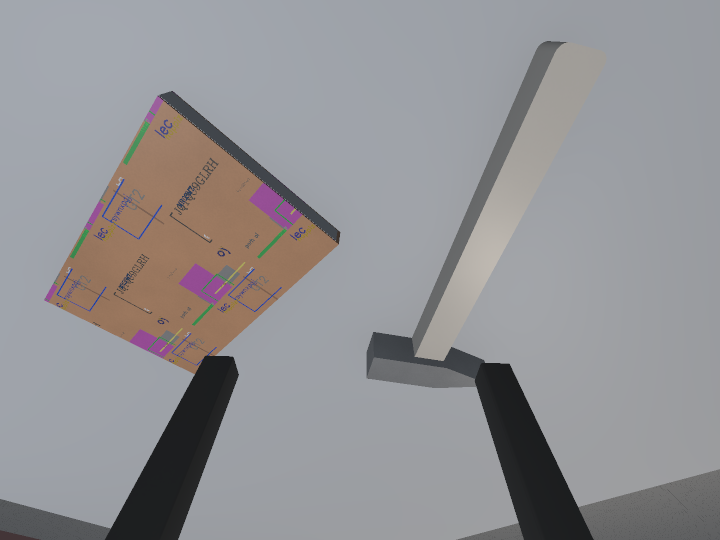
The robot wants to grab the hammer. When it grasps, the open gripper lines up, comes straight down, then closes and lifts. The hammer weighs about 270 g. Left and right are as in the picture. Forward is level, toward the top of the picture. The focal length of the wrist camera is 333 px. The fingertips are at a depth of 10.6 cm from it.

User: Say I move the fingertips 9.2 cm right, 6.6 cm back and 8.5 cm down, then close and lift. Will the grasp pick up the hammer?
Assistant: No.
